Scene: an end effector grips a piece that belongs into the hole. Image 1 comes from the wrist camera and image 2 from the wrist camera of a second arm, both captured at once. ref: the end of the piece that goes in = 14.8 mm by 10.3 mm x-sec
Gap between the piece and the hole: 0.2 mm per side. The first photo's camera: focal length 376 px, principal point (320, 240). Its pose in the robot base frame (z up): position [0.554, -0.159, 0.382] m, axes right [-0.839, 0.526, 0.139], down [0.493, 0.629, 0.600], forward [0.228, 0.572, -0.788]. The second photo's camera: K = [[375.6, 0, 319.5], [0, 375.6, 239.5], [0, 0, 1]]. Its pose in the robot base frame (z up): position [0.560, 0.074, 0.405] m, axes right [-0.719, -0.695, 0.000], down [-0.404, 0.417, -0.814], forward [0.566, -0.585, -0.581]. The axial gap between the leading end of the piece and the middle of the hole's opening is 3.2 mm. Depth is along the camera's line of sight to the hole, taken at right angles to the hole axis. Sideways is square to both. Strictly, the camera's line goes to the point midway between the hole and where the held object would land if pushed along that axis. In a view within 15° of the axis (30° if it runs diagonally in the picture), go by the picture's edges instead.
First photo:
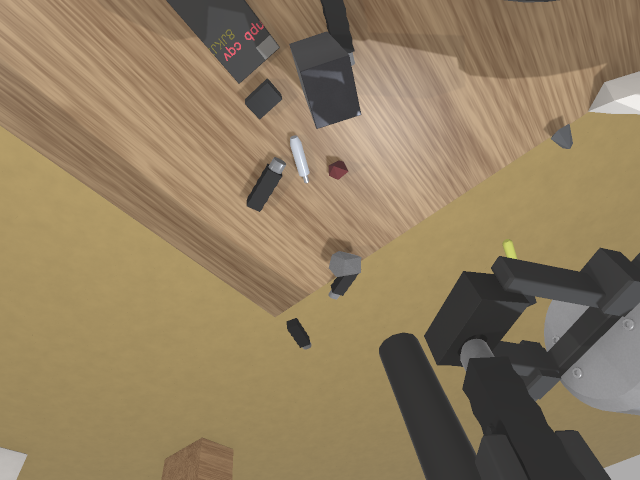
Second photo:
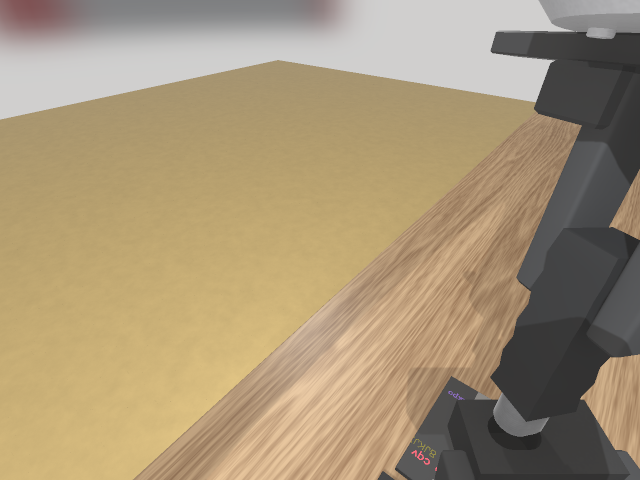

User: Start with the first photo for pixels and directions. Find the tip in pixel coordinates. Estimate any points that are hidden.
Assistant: (473, 351)
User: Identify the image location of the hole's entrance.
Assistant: (472, 346)
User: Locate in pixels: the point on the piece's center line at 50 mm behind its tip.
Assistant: (540, 478)
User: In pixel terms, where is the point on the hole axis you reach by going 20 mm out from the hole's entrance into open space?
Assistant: (496, 389)
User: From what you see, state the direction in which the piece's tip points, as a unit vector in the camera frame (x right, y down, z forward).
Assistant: [-0.04, -0.48, 0.87]
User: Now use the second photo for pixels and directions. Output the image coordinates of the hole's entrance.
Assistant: (514, 431)
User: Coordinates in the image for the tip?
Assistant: (517, 419)
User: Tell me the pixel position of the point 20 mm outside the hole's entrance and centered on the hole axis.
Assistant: (536, 392)
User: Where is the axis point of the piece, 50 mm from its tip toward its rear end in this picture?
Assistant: (594, 279)
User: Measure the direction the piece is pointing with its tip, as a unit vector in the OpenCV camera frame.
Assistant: [-0.12, 0.88, 0.47]
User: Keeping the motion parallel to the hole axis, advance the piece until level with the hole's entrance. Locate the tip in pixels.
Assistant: (513, 425)
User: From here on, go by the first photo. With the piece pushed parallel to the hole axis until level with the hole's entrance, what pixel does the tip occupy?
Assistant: (469, 345)
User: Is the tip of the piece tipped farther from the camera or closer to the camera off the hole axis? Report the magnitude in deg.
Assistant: farther, 10°
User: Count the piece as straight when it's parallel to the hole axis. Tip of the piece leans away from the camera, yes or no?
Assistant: Yes
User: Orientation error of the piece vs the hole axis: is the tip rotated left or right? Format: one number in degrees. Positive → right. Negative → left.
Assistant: 1
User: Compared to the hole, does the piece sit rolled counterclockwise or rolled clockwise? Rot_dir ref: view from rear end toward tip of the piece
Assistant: counterclockwise
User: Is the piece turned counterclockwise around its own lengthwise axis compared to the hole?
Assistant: yes
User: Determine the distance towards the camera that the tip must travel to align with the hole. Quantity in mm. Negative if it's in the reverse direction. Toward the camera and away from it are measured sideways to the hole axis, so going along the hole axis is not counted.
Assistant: -1.7
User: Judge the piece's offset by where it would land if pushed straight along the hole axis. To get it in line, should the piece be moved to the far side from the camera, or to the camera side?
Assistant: To the far side from the camera, 1.7 mm.
